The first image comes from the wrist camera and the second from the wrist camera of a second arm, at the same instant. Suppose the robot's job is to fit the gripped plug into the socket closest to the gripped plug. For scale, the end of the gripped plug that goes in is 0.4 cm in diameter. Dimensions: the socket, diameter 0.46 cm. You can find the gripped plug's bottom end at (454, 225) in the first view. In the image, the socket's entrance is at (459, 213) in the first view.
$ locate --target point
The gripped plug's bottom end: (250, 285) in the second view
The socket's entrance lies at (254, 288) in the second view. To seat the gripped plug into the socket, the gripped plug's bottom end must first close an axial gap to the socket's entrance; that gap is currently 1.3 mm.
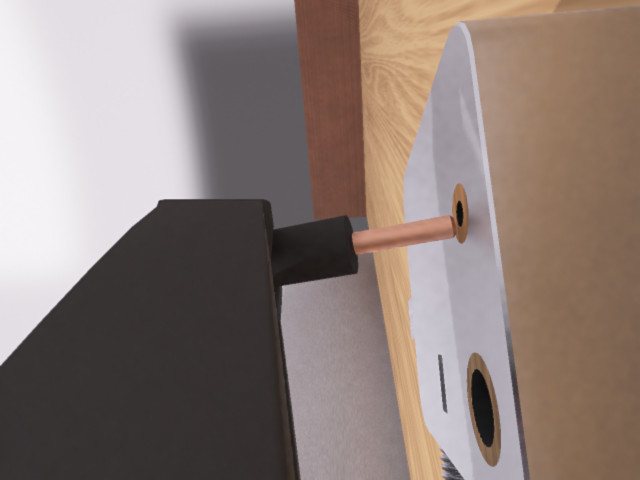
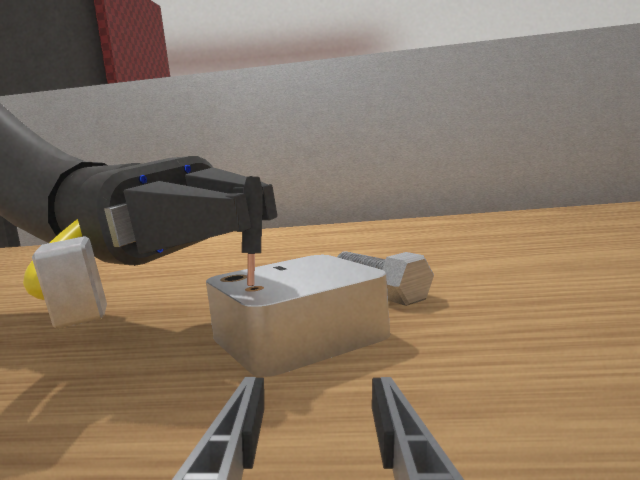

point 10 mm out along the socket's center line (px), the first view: (401, 217)
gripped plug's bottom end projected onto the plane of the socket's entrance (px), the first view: (463, 225)
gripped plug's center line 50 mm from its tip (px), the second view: (252, 193)
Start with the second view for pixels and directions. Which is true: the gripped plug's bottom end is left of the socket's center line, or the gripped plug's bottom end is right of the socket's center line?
left
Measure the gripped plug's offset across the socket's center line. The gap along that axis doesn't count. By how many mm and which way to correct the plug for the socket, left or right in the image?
1.8 mm right
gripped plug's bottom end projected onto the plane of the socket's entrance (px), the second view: (250, 288)
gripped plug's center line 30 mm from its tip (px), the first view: (288, 255)
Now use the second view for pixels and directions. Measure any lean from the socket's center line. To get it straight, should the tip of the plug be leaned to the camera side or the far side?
Lean it 9° to the far side.
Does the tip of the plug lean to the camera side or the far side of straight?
It leans to the camera side, by 9°.
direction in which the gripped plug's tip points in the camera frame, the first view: [0.96, -0.18, -0.23]
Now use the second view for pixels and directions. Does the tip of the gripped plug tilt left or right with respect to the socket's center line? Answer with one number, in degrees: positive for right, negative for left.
-8
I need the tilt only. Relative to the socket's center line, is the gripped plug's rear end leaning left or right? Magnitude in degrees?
right, 8 degrees
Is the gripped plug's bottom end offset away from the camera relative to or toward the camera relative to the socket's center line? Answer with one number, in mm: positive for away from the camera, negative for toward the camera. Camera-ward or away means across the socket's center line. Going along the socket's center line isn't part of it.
1.8
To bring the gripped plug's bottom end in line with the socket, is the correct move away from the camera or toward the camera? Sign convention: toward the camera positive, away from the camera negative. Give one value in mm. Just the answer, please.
1.8
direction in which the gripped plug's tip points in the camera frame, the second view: [-0.03, 1.00, 0.03]
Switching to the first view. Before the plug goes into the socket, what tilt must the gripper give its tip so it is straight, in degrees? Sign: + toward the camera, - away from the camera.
-9°
